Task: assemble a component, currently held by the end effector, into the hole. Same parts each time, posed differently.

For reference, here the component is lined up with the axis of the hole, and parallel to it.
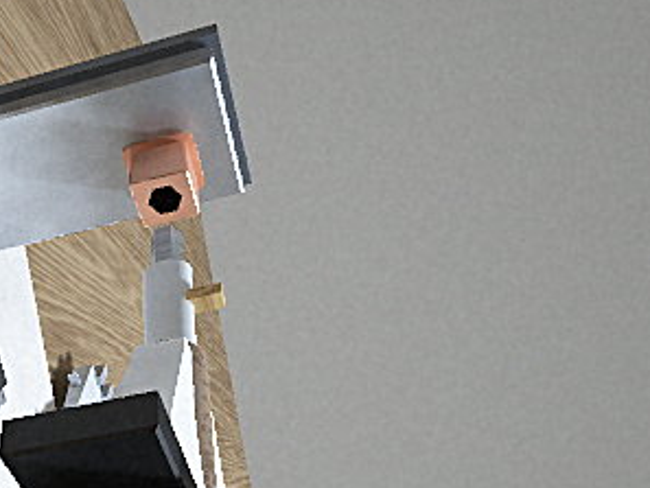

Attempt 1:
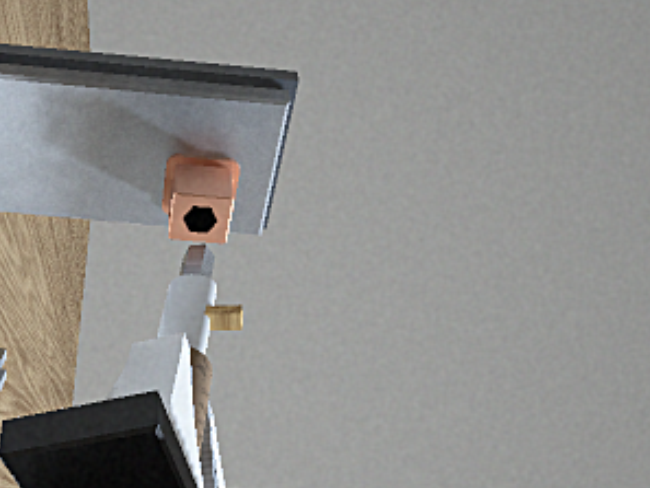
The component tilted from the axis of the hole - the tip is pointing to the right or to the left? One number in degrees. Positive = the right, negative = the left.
7

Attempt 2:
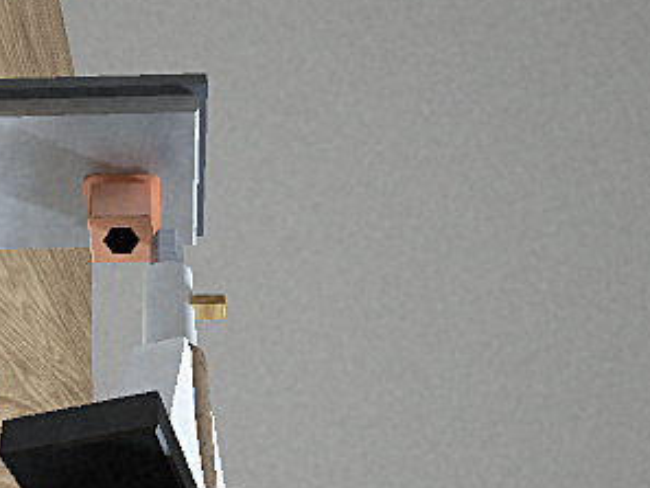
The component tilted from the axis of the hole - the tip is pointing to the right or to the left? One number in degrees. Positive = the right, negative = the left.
0

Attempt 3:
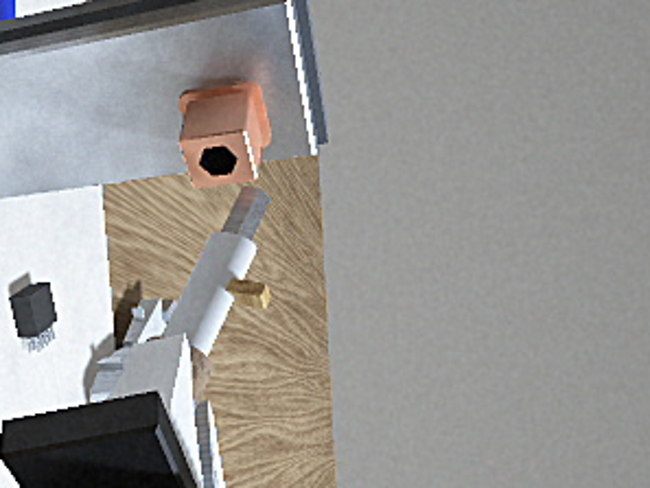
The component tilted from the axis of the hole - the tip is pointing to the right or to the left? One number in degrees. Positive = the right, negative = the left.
15

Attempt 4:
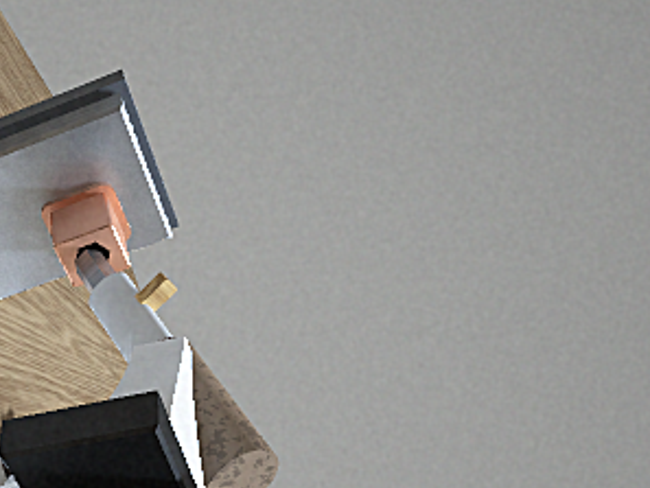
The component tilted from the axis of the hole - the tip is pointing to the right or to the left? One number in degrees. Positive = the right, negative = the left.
-15
